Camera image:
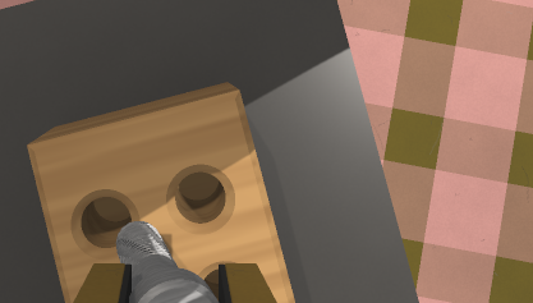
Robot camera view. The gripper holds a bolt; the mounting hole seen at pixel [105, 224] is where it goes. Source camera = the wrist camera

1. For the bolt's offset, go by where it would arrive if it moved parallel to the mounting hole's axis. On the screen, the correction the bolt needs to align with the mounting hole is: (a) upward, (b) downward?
(a) upward
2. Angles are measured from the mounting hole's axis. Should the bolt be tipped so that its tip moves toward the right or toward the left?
Its tip should move toward the right.
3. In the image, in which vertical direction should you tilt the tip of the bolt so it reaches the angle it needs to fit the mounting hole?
Down
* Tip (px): (138, 242)
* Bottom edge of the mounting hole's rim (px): (105, 250)
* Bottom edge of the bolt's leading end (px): (137, 264)
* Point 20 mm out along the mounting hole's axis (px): (96, 247)
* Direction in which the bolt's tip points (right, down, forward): [-0.18, 0.02, 0.98]
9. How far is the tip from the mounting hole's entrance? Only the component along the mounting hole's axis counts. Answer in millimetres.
Can't tell exactly when looking along the axis: roughly 0 to 7 mm. A look from the side would settle it.
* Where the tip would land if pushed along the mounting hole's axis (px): (138, 241)
